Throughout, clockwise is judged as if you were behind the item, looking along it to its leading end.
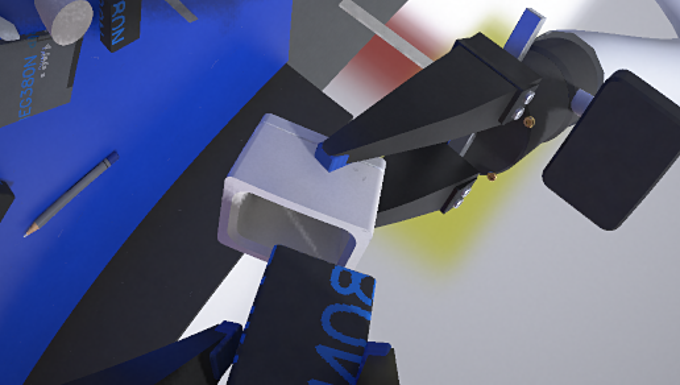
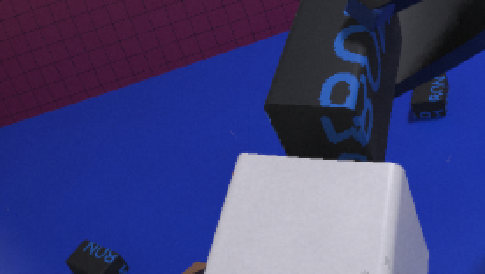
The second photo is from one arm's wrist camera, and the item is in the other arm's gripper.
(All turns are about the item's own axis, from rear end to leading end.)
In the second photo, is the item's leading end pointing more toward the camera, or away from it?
Toward
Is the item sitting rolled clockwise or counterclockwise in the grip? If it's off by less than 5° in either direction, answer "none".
Clockwise
